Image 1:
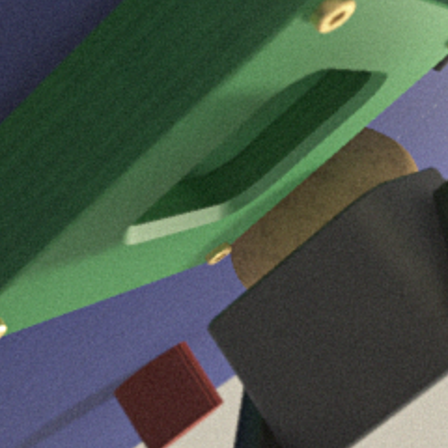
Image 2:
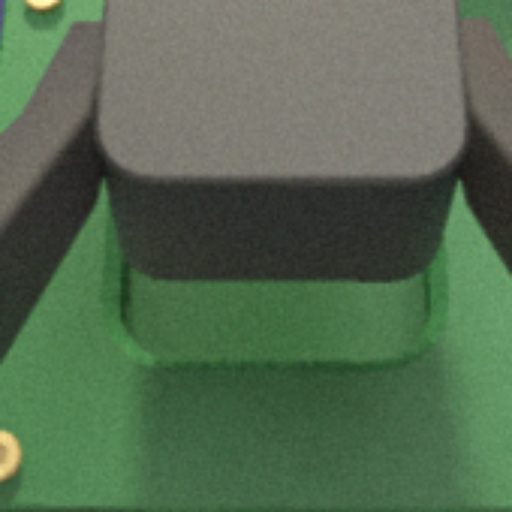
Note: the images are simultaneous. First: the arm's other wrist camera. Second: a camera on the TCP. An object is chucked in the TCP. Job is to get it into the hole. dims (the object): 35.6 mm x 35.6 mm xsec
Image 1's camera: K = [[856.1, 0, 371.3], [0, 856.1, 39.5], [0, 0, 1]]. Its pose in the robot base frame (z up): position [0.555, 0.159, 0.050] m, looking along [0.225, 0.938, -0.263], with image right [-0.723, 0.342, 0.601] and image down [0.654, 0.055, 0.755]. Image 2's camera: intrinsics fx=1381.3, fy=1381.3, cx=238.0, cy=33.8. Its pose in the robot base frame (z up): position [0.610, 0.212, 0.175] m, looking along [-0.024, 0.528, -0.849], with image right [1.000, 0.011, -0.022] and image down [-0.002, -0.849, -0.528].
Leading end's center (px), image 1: (328,241)
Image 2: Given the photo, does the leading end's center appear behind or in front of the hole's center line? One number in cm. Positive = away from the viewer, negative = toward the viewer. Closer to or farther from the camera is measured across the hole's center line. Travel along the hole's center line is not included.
0.1
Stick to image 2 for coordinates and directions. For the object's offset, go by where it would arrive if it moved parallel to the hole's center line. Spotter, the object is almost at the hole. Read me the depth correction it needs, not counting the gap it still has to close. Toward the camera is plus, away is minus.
+1 mm
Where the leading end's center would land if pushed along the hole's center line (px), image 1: (266,155)
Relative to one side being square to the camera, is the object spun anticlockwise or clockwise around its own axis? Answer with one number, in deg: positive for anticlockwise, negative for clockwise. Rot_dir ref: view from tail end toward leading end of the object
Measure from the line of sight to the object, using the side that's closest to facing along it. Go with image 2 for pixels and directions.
1
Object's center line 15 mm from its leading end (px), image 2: (280,70)
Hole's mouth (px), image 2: (274,206)
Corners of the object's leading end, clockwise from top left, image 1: (195,333), (370,185), (439,164), (297,282)
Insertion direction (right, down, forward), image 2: [0.02, 0.53, 0.85]
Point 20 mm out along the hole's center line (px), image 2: (274,131)
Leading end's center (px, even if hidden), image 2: (278,136)
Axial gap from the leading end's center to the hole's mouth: 1.7 cm
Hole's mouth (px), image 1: (266,153)
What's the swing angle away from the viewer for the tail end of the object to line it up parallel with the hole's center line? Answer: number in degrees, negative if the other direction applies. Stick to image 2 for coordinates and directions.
0
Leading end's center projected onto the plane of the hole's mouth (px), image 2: (278,200)
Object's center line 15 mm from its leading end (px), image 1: (385,321)
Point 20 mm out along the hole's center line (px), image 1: (339,255)
